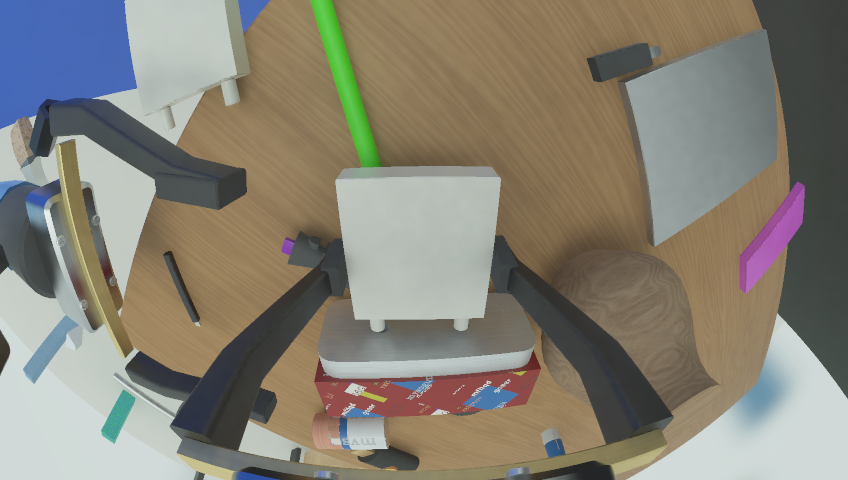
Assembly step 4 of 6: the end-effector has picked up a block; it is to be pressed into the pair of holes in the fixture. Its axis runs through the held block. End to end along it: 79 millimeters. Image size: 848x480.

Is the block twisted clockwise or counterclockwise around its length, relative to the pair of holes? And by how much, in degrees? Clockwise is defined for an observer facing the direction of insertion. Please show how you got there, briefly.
Across its tip, its midline runs from (371, 327) to (467, 326)
Matched to the pair of holes, that would run from (371, 329) to (467, 324)
So it's rolled about 3° clockwise
Final answer: 3 degrees clockwise
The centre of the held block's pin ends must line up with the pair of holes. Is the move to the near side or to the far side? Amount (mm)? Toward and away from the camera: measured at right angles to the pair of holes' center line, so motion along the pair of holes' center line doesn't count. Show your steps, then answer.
Tip at (419, 327), pair of holes at (422, 325)
Gap along the axis ≈ 2.3 mm
Pushed straight in, it lands at (419, 330)
Its miss has a component of 4.9 px to the near side
Scale that way ≈ 1.37 px/mm
Offset = 4.9 / 1.37 = 3.6 mm
Final answer: 3.6 mm to the far side
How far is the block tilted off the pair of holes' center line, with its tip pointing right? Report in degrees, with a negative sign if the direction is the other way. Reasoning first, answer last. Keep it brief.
Tip at (419, 327)
50 mm back along its center line: (418, 239)
If it were straight, that would be at (418, 239)
The difference has a component of 0.1 px right
At about 2.45 px/mm, that's 0.1 / 2.45 = 0.0 mm
Its tail end leans asin(0.0 / 50) = 0° that way
Final answer: 0
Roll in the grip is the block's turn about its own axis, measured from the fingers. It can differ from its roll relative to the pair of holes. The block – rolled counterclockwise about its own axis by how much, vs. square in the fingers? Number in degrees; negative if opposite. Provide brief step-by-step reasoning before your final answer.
Across its tip, its midline runs from (371, 327) to (467, 326)
Square in the fingers, that would run from (371, 327) to (467, 326)
So it's rolled about 0°
Final answer: 0
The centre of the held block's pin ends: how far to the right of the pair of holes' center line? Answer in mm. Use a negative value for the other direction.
-1.6
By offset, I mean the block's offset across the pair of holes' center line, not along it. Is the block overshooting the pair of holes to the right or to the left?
left
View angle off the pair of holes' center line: 46 degrees
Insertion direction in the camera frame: [0.01, 0.87, 0.50]
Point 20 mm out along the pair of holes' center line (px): (422, 295)
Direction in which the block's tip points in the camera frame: [0.01, 0.87, 0.50]
